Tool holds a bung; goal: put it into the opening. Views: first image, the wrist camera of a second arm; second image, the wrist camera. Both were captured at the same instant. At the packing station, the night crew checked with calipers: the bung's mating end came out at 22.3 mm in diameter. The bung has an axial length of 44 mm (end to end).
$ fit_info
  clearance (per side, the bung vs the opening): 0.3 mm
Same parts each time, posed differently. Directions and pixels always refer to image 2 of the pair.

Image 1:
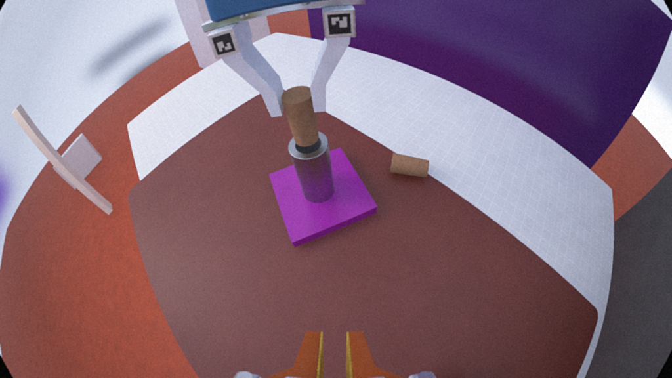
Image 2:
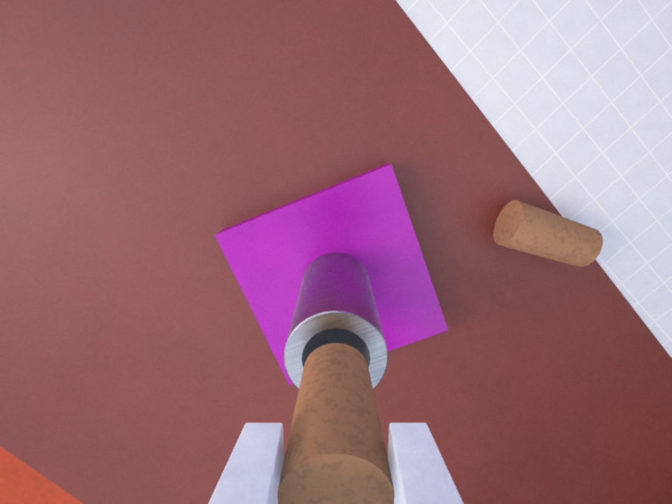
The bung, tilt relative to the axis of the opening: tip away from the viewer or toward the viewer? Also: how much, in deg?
0 degrees
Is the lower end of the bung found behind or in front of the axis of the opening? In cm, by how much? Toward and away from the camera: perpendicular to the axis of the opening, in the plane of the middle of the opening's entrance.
0.00 cm
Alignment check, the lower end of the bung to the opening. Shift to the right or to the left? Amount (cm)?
0.00 cm
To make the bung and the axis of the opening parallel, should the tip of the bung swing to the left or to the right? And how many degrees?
0 degrees
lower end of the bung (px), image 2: (336, 372)
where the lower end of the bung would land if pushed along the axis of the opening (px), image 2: (336, 359)
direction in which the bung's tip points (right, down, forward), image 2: [0.00, -0.27, 0.96]

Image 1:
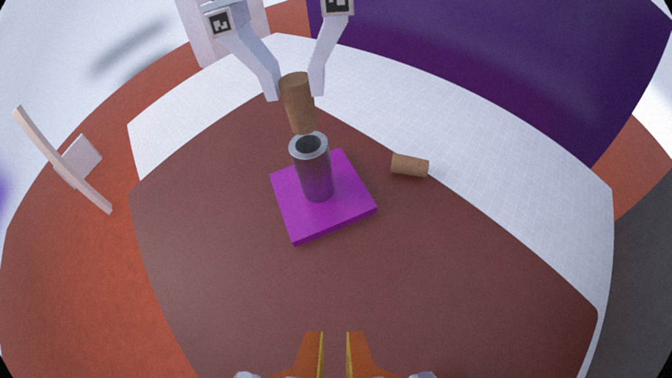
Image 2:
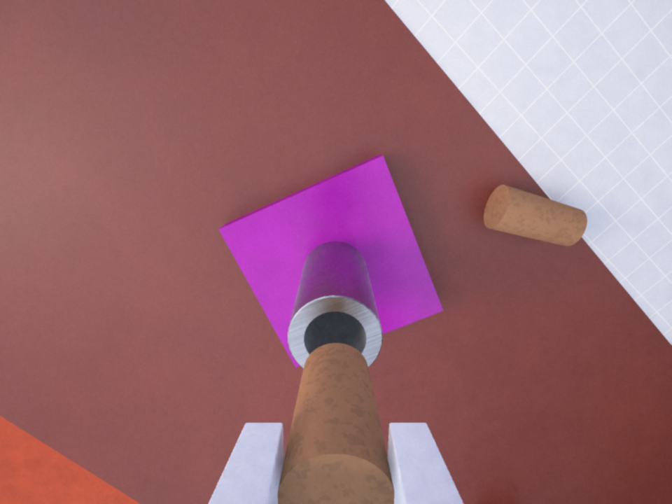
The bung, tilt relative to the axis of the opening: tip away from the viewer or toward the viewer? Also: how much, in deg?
2 degrees away
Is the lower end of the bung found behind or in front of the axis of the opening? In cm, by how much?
0.01 cm in front
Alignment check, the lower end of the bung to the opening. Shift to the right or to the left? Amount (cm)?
0.03 cm left
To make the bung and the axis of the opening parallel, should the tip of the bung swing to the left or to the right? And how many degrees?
0 degrees
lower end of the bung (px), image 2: (336, 372)
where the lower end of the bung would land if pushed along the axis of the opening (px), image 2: (335, 339)
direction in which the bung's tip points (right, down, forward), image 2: [0.00, -0.27, 0.96]

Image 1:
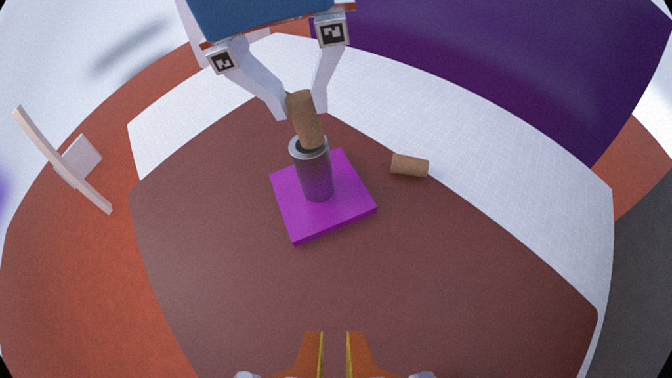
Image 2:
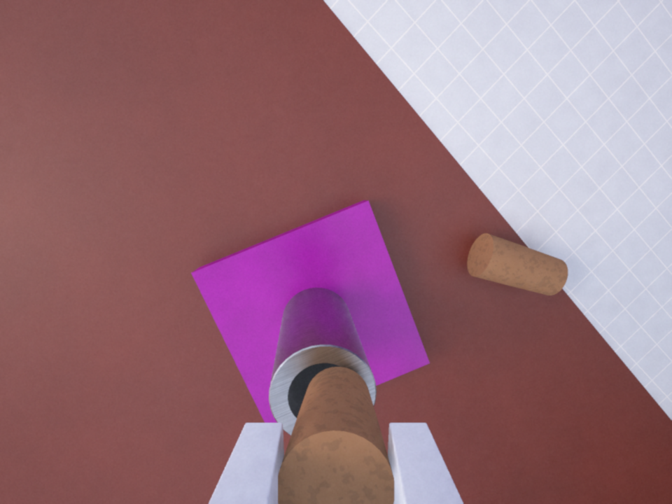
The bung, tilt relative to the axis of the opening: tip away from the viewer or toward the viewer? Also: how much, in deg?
10 degrees away
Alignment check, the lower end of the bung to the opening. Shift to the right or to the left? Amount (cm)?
0.45 cm left
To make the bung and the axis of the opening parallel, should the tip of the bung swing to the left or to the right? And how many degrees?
5 degrees left
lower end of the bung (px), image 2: (337, 398)
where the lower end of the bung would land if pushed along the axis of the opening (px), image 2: (337, 395)
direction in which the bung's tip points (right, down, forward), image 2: [0.02, -0.01, 1.00]

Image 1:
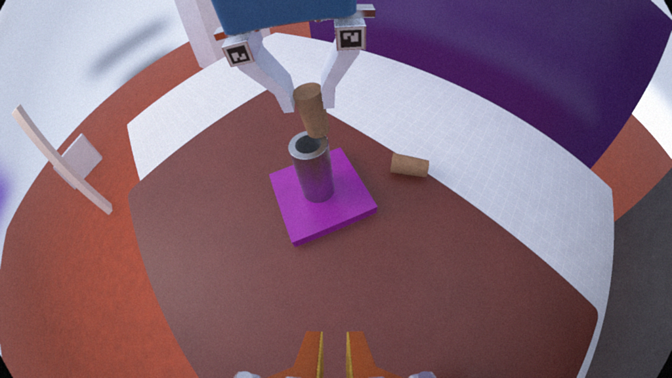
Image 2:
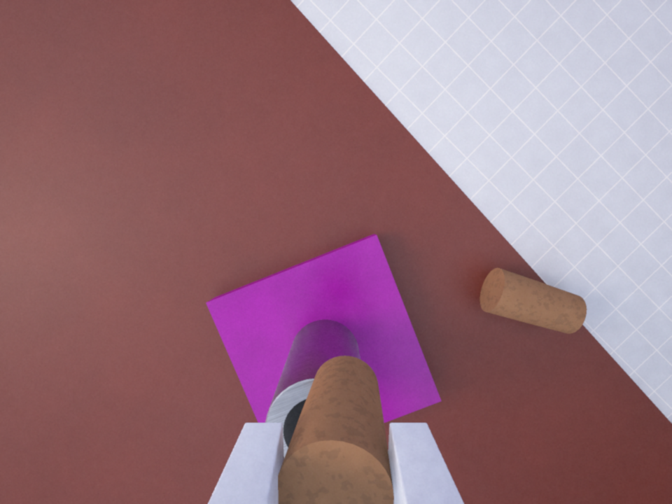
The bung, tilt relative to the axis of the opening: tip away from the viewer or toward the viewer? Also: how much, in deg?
2 degrees toward
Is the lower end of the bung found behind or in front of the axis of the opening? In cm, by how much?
1.57 cm in front
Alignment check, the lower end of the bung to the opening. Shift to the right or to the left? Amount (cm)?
0.86 cm left
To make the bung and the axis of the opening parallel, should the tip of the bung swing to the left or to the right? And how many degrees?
5 degrees left
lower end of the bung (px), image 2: (345, 386)
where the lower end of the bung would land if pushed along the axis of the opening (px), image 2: (345, 385)
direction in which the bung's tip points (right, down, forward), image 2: [0.08, -0.13, 0.99]
